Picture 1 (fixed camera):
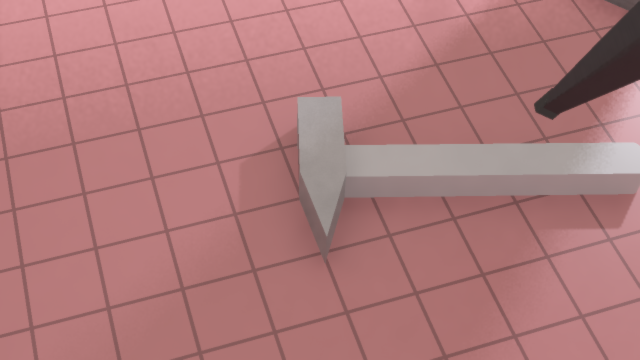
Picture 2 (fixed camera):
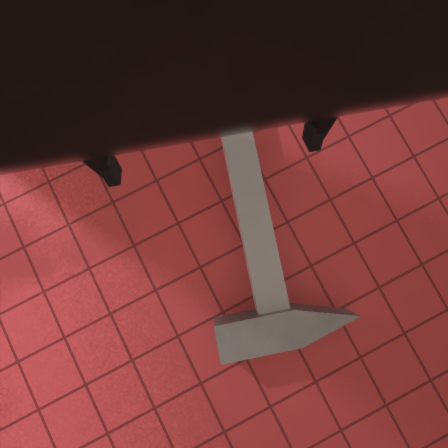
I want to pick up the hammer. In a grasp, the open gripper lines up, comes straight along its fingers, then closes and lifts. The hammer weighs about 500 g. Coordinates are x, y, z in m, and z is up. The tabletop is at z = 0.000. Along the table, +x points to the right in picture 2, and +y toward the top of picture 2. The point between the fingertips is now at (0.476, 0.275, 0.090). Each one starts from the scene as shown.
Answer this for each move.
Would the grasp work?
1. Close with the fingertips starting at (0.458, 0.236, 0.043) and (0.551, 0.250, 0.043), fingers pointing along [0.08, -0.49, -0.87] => No
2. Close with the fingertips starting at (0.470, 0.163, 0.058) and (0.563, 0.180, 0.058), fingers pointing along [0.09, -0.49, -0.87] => No
